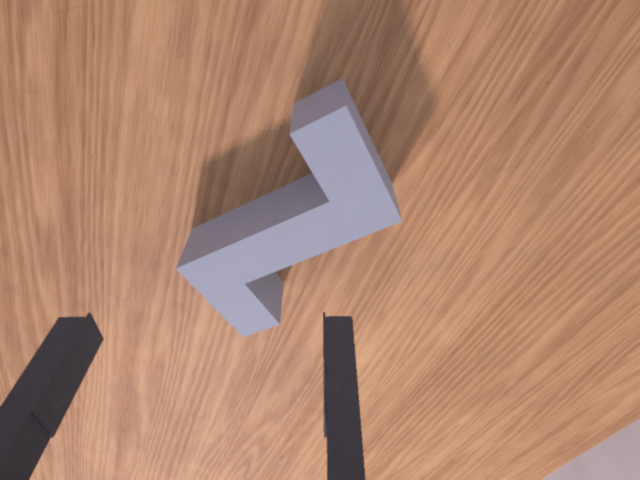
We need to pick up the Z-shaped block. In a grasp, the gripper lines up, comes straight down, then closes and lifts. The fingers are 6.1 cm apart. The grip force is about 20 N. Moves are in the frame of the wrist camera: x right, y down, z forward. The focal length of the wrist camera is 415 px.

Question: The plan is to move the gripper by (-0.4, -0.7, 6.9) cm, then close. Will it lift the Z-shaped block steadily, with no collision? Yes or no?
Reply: Yes

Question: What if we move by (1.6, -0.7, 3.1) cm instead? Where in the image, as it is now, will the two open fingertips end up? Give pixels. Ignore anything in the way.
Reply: (192, 287) and (369, 287)
